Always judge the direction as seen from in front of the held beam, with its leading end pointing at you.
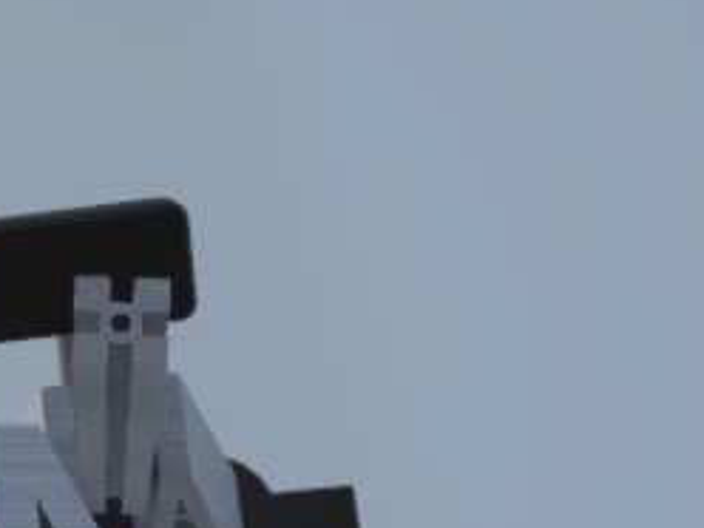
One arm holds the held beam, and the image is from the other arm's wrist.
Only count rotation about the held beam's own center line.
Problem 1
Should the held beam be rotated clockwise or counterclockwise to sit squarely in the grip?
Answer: Counterclockwise
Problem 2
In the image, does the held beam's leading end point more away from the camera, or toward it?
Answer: Toward
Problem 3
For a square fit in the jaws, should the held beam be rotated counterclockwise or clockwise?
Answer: Counterclockwise
